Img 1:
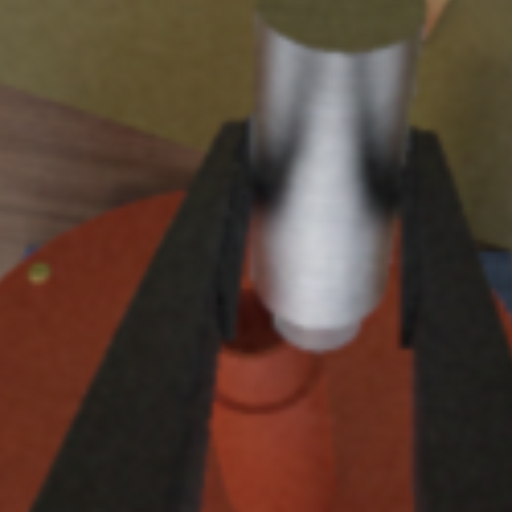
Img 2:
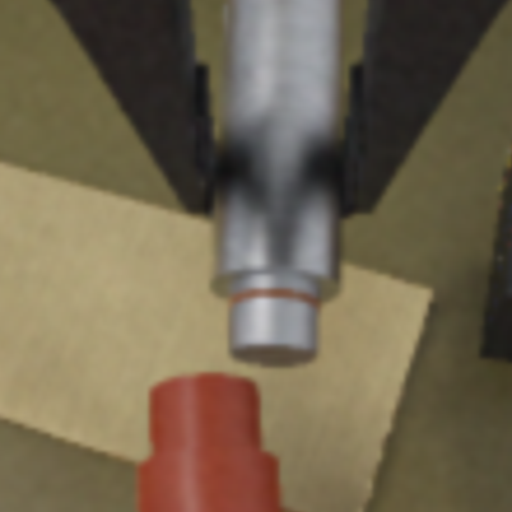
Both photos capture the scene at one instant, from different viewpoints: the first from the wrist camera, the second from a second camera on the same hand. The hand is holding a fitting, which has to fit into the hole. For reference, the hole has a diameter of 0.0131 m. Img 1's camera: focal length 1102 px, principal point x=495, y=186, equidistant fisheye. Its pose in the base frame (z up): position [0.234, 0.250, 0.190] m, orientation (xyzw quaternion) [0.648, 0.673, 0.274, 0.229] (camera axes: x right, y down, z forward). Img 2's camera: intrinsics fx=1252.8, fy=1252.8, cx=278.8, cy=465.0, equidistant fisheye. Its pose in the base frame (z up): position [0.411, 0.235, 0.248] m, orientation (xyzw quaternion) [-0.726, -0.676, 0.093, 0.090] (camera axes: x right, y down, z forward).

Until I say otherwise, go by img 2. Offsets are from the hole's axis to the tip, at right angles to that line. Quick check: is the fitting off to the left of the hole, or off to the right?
It's off to the right.

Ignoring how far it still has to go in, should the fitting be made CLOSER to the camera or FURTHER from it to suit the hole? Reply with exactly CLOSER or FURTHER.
FURTHER

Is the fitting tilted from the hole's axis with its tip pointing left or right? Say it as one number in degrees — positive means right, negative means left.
-6

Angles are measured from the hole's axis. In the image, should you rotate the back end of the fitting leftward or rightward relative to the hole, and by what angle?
Leftward, 6°

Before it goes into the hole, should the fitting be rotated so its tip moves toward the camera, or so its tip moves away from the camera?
It should be rotated so its tip moves toward the camera.

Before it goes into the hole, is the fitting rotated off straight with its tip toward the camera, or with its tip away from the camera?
It's rotated with its tip away from the camera.
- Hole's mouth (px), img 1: x=253, y=319
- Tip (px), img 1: x=317, y=316
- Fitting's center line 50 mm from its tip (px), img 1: x=337, y=44
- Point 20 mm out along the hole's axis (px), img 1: x=238, y=221
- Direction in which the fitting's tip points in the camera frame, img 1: [-0.16, 0.69, 0.70]
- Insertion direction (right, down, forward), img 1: [-0.06, 0.75, 0.66]
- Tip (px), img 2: x=272, y=356
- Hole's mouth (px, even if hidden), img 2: x=203, y=391
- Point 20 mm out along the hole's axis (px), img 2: x=196, y=261
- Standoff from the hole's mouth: 3.6 mm
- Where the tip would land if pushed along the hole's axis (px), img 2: x=274, y=380
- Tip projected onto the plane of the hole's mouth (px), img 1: x=319, y=332
